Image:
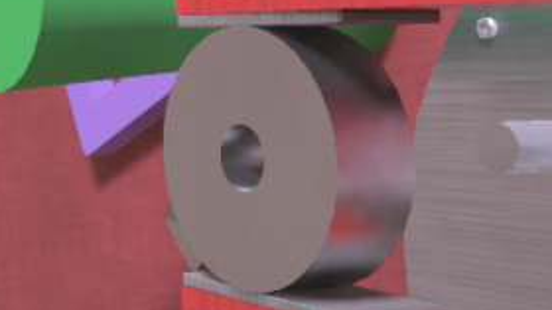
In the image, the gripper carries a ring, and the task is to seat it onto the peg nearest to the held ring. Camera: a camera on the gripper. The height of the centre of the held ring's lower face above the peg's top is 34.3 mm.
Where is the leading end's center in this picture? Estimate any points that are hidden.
(315, 154)
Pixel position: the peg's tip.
(497, 147)
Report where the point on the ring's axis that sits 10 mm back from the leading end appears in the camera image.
(259, 157)
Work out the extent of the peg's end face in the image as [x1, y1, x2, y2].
[476, 122, 518, 173]
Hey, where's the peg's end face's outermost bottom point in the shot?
(500, 173)
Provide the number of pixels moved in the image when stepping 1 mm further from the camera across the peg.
5.3
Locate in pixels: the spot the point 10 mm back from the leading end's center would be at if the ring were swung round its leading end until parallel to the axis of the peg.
(259, 157)
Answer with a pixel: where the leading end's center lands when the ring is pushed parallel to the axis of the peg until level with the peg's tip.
(496, 146)
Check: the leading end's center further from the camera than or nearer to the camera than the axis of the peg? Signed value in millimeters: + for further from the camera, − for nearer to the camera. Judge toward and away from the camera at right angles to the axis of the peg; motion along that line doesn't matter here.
0.2
